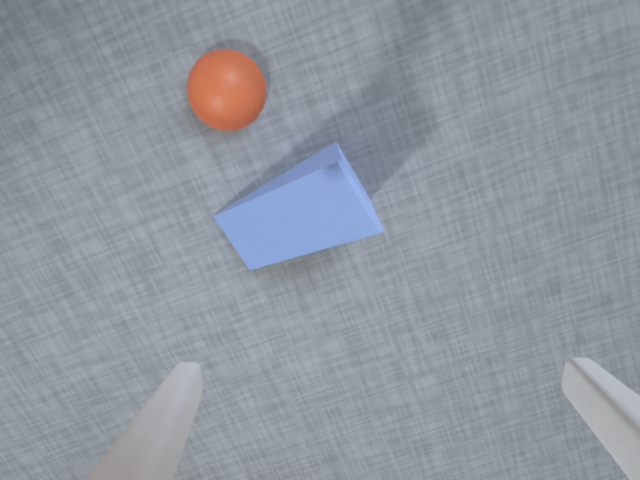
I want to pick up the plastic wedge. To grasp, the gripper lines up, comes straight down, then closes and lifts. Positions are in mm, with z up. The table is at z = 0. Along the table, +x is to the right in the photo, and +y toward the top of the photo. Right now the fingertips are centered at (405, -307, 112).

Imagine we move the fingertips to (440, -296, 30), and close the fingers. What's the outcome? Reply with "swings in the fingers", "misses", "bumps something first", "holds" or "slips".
bumps something first

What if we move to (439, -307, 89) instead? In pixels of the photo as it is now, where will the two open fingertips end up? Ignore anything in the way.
(328, 334) and (636, 330)

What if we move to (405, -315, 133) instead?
(185, 461) and (599, 456)
